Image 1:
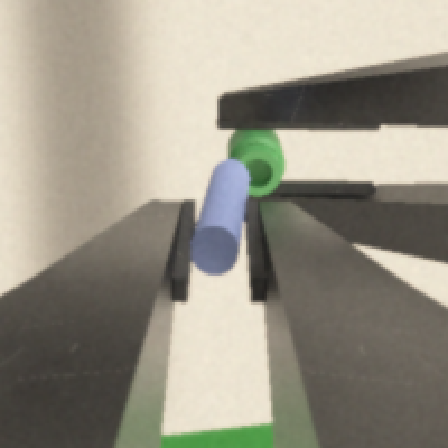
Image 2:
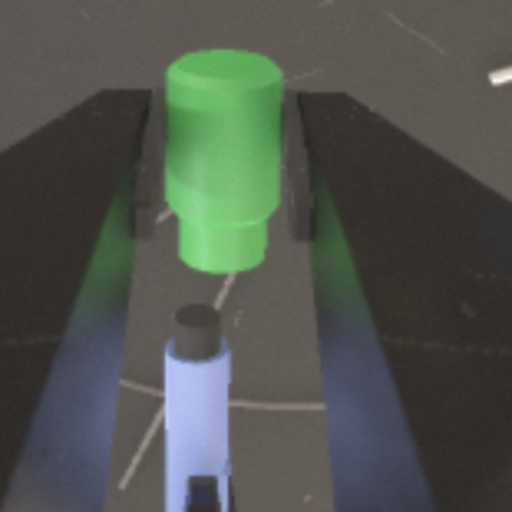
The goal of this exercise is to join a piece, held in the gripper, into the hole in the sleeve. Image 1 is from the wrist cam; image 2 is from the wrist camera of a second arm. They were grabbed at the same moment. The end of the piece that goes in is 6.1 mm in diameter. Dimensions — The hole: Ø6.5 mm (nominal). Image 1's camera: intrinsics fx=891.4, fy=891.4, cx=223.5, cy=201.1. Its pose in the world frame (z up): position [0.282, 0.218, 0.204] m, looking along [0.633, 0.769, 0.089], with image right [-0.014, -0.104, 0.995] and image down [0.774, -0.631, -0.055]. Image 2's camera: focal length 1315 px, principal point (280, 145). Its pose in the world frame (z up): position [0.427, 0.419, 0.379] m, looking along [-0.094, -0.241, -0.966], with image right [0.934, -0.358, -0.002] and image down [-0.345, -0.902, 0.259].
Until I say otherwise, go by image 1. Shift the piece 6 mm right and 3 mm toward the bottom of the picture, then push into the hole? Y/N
No. Tilt the piece's back end 4° right, pivoting on its leading end. Then make that move, and guide it straight in.
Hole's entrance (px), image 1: (257, 173)
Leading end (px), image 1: (231, 172)
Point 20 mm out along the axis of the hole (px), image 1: (261, 199)
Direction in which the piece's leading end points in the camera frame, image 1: [0.06, -0.29, 0.95]
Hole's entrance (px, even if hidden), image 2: (222, 253)
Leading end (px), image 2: (197, 315)
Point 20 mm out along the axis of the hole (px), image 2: (221, 397)
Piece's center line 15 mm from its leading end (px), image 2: (197, 412)
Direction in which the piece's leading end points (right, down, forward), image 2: [0.03, -0.91, -0.41]
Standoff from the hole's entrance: 12 mm
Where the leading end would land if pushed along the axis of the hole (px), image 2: (197, 233)
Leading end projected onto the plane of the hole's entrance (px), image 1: (230, 159)
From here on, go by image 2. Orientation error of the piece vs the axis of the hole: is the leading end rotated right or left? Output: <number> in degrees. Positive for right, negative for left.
0
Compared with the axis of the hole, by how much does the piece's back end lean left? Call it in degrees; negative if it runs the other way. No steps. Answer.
0
